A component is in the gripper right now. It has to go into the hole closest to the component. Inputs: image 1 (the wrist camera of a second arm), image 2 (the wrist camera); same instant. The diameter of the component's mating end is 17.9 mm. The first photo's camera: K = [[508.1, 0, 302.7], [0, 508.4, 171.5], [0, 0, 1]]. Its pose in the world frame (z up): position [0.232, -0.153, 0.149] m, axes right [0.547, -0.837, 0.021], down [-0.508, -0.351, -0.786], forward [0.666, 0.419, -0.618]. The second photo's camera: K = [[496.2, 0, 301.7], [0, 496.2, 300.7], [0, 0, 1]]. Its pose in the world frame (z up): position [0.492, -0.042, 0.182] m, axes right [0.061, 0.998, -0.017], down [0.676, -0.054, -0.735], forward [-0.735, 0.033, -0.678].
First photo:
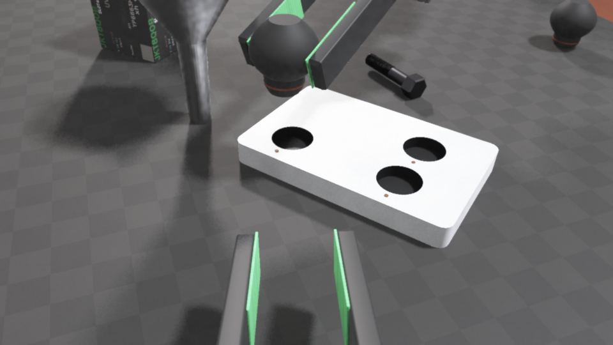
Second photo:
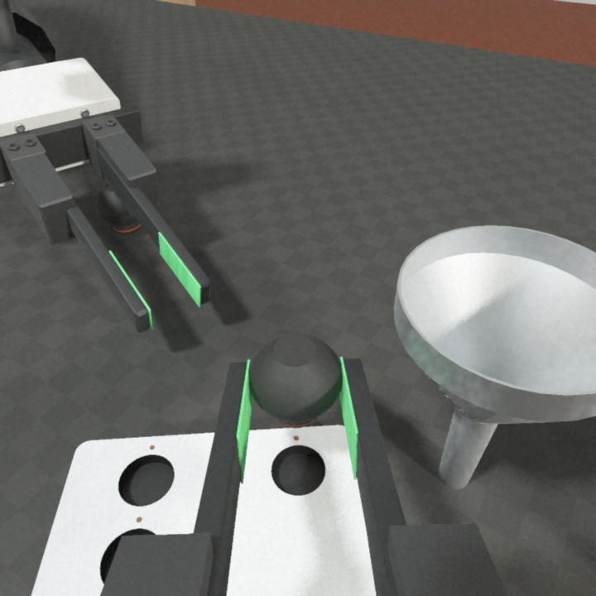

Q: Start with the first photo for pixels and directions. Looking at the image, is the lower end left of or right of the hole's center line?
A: Left
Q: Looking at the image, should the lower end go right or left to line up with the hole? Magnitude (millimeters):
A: 3.8 mm right
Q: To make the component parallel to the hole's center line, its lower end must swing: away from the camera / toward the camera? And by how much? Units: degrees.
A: 1 degree away
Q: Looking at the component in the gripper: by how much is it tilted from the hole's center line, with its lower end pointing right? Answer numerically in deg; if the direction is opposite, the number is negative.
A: 0
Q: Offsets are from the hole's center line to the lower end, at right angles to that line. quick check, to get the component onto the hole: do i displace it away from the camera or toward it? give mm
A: away from the camera, 4.8 mm
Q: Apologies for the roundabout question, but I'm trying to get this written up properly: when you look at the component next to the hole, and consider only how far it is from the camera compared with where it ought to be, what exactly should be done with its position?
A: Move it farther from the camera
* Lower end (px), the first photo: (284, 89)
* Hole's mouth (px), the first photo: (292, 137)
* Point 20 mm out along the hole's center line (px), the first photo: (292, 101)
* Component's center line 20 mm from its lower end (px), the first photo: (284, 46)
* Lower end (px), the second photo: (296, 410)
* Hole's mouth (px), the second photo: (298, 469)
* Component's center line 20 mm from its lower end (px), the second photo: (295, 373)
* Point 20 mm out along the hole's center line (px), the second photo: (297, 440)
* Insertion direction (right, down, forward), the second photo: [0.02, 0.74, 0.68]
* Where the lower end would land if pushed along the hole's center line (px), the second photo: (298, 454)
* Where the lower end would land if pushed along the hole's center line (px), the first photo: (284, 143)
